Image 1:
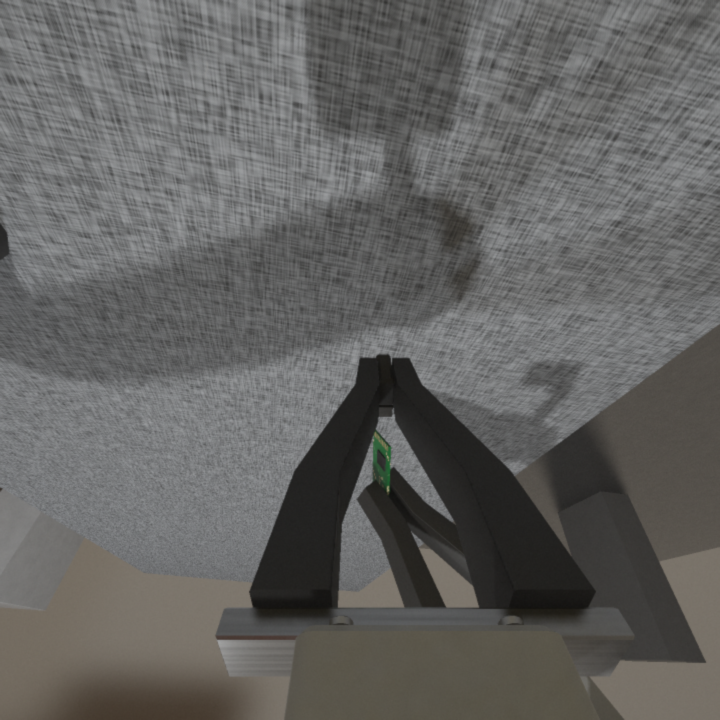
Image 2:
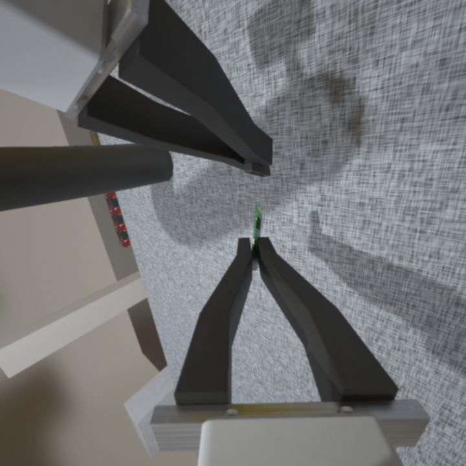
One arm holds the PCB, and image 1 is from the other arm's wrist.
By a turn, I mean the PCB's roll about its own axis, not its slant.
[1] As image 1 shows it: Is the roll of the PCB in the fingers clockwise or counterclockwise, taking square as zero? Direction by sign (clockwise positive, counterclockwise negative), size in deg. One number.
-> 17

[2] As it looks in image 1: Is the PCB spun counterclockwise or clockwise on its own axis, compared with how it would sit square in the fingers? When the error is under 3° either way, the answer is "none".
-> Clockwise

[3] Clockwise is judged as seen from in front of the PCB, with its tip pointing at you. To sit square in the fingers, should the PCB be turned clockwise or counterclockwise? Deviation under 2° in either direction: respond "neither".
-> Counterclockwise

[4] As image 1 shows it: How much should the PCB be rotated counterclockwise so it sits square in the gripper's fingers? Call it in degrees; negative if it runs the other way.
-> 17
